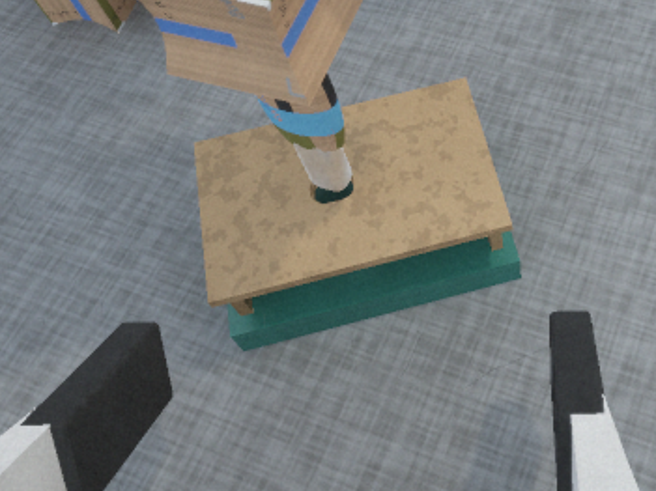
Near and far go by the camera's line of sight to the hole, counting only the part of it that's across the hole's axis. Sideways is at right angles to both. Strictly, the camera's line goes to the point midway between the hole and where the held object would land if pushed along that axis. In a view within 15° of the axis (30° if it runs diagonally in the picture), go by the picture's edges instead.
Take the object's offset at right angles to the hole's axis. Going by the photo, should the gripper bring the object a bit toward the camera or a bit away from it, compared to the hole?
A bit away from the camera, 3 mm.
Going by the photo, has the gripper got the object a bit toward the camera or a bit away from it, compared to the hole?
A bit toward the camera, 3 mm.
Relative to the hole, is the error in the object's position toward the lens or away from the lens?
Toward the lens
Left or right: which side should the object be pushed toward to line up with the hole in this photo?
left
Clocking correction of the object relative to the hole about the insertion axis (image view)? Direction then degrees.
CCW 31.7 deg
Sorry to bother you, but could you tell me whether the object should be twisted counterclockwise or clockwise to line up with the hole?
Counterclockwise
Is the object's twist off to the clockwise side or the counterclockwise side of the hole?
clockwise
